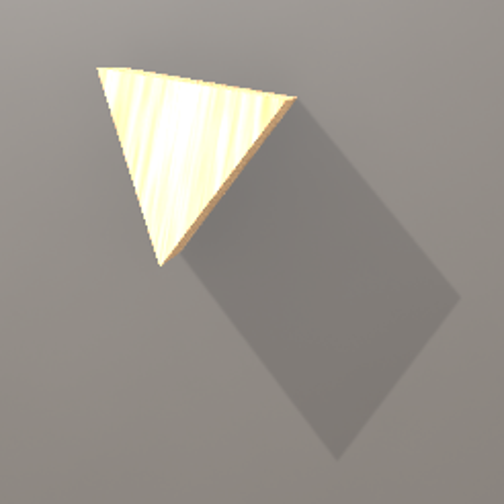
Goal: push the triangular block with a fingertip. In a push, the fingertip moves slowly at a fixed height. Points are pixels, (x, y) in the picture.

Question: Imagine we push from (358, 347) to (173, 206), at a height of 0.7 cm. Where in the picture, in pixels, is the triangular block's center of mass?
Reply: (190, 141)

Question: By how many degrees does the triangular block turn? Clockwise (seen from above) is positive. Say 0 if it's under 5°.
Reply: 36
